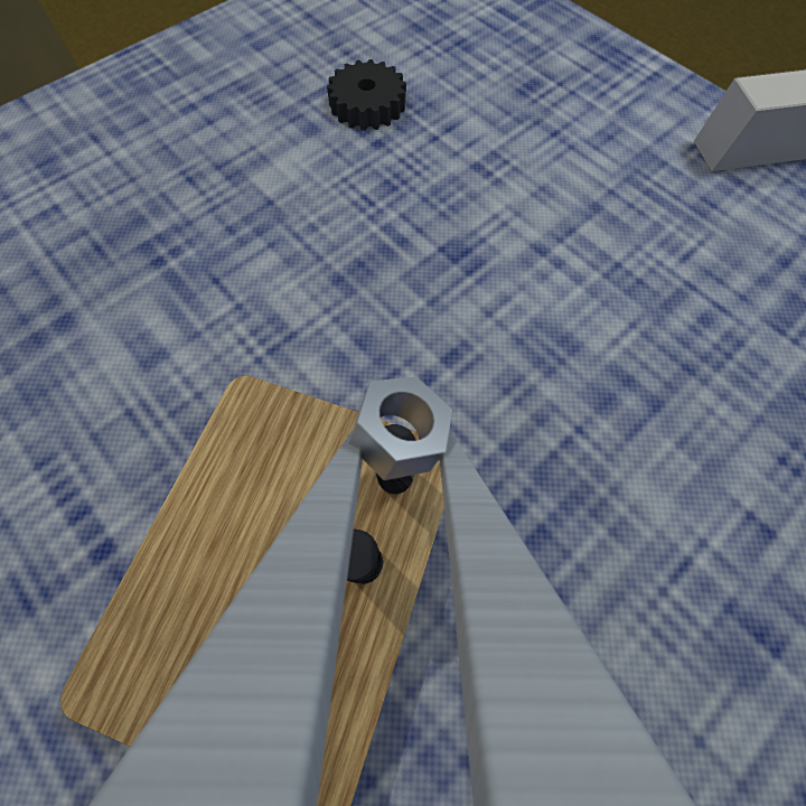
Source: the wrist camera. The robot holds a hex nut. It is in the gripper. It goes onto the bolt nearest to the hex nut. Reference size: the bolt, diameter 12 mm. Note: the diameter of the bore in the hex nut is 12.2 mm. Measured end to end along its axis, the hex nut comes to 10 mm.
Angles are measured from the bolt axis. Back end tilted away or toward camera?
away

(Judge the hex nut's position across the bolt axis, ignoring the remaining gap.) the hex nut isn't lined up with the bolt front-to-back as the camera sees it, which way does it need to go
back, away from the camera

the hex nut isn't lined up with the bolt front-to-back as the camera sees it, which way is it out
forward, toward the camera

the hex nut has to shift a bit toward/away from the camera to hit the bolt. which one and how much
away, 2.0 mm

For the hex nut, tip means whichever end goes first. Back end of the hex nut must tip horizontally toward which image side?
Left

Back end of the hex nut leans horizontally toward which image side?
Right

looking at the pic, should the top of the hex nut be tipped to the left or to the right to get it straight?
left
